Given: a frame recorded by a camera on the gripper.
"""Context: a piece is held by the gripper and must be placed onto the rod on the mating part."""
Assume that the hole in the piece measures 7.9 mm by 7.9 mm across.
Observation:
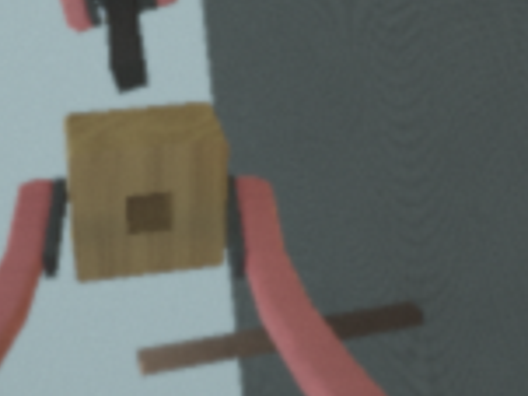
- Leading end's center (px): [138, 168]
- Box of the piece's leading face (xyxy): [62, 99, 210, 235]
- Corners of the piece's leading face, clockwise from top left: [62, 112], [210, 99], [208, 219], [69, 235]
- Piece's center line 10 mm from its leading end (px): [147, 202]
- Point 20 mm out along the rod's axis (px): [134, 130]
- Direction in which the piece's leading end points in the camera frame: [-0.16, -0.40, 0.90]
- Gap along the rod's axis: 27.9 mm
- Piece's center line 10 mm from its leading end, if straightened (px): [142, 204]
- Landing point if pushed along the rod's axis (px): [130, 88]
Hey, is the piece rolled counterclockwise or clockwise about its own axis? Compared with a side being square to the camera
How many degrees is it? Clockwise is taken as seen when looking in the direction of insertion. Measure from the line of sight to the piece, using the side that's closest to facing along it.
Clockwise, 11 deg
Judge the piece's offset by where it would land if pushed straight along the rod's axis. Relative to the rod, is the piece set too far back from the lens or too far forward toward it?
Too far back from the lens, 2.8 mm.
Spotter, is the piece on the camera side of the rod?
No
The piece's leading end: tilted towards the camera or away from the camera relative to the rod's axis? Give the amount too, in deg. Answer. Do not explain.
Away, 1 deg
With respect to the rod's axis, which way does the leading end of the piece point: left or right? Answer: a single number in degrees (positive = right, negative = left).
-5
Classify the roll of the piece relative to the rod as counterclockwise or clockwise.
Clockwise
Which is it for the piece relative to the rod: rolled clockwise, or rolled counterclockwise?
Clockwise
